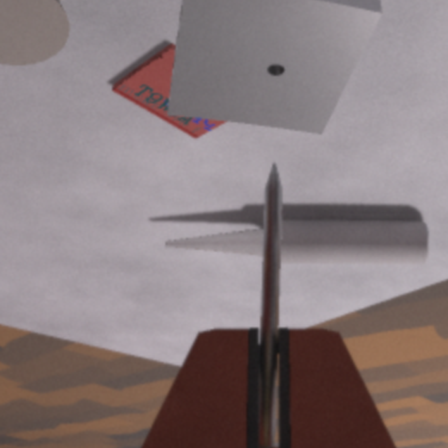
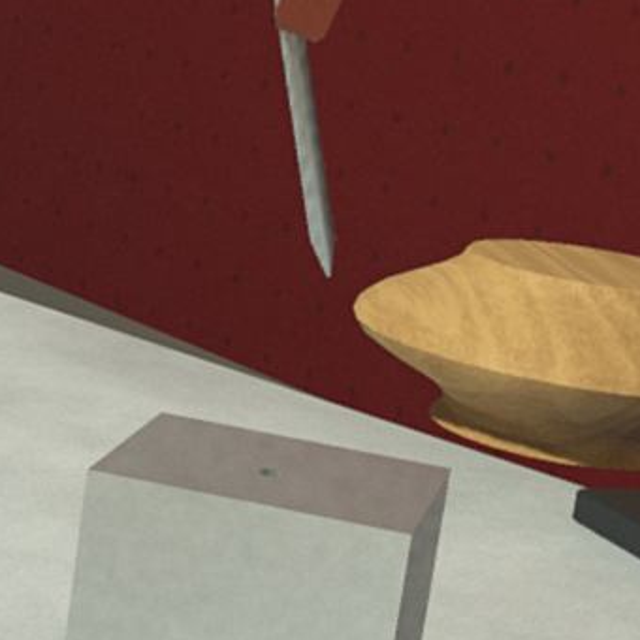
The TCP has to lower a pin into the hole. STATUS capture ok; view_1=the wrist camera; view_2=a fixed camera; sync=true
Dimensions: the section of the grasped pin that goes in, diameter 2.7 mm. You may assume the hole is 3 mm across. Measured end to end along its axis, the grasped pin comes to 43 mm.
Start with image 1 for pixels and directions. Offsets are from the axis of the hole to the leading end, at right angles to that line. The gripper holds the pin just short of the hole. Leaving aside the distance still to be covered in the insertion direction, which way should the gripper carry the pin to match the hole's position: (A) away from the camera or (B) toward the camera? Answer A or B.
A
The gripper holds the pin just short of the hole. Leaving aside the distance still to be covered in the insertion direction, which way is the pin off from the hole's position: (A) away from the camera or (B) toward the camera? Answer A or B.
B
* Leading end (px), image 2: (328, 276)
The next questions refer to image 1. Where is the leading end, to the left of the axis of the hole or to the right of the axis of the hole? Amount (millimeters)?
0 mm
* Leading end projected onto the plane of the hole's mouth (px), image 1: (275, 57)
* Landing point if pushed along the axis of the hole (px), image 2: (298, 476)
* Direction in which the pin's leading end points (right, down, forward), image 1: [0.03, -1.00, -0.03]
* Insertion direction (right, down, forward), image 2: [-0.13, 0.97, 0.22]
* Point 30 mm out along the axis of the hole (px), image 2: (308, 199)
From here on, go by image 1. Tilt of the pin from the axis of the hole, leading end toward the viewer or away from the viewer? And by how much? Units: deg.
17 degrees toward
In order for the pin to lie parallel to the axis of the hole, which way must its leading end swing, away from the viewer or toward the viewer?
Away
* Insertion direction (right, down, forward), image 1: [0.01, -0.96, 0.27]
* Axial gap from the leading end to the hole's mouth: 22 mm
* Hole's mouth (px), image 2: (267, 472)
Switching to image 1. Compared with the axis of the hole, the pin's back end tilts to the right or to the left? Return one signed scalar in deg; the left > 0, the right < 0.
1
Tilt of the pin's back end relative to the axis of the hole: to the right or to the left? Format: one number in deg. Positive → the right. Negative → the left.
-1
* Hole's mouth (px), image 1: (275, 70)
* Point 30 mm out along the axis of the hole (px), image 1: (274, 218)
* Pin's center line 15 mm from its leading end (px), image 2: (308, 136)
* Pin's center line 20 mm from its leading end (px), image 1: (270, 293)
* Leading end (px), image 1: (274, 163)
